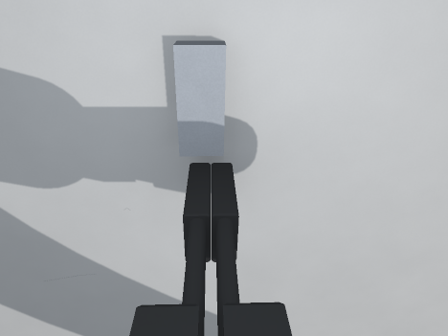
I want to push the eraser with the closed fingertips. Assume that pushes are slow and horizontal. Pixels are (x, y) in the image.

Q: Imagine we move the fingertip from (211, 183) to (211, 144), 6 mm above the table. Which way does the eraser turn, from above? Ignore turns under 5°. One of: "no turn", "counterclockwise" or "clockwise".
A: no turn
